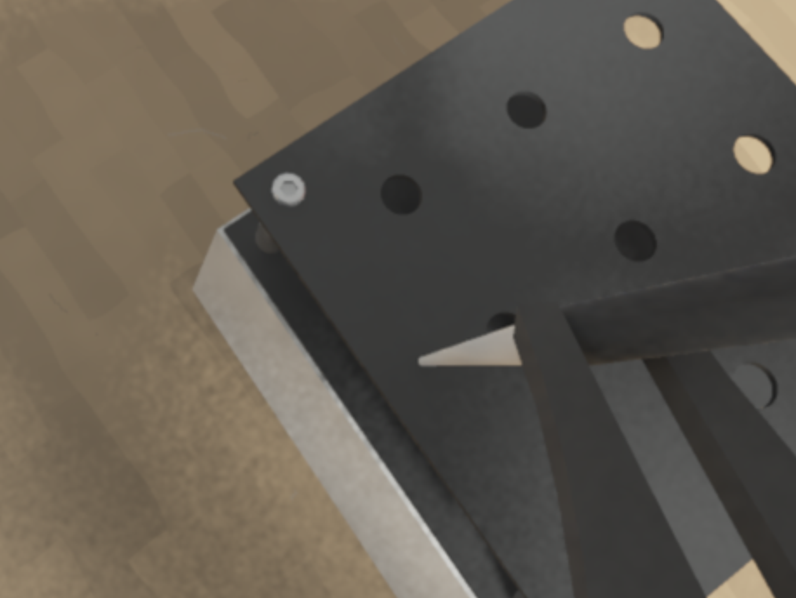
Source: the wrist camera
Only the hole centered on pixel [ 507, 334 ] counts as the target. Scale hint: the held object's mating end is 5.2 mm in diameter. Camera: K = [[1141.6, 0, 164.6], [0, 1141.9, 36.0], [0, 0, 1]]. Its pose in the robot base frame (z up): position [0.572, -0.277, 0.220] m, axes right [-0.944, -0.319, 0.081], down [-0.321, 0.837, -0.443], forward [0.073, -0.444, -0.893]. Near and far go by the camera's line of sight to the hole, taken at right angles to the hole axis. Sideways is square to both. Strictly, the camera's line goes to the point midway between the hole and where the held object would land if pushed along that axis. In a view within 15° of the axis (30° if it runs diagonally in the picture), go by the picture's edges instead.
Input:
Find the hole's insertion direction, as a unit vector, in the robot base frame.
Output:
[-0.06, -0.07, -1.00]

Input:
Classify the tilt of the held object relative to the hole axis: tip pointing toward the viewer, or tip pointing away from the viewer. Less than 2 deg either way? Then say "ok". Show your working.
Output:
Tip at (422, 361)
50 mm back along its center line: (690, 315)
If it were straight, that would be at (536, 286)
The difference has a component of 119.8 px away from the viewer
At about 10.22 px/mm, that's 119.8 / 10.22 = 11.7 mm
Its rear end leans asin(11.7 / 50) = 14° that way, so its tip points toward the viewer
=> toward

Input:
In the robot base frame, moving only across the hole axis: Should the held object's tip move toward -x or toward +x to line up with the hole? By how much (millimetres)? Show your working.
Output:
Move toward the bottom of the picture ≈ 2.6 mm, along [-0.74, 0.67, -0.01]
Move away from the viewer ≈ 12.0 mm, along [-0.67, -0.74, 0.09]
x: 2.6 × -0.74 + 12.0 × -0.67 = -10.0 mm
=> 10.0 mm -x

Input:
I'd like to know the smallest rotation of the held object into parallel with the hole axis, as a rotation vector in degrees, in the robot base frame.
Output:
[-3, 17, -1]

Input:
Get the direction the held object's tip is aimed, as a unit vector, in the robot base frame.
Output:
[0.23, -0.02, -0.97]

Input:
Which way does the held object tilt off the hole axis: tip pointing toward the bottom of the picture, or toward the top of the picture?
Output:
up

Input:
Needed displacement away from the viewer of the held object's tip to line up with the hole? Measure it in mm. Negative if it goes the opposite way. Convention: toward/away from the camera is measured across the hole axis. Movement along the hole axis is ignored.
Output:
12.0

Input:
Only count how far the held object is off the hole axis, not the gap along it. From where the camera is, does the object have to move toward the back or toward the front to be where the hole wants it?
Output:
back

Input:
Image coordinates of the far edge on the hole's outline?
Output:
(525, 323)

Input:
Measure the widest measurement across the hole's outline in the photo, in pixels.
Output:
47

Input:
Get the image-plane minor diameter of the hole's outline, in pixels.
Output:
41

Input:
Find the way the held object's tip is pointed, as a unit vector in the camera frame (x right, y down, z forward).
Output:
[-0.29, 0.34, 0.89]

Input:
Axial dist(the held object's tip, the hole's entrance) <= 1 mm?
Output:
yes

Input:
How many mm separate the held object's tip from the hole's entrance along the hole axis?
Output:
0.3 mm

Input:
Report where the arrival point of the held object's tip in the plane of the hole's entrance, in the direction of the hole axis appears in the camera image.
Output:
(421, 361)
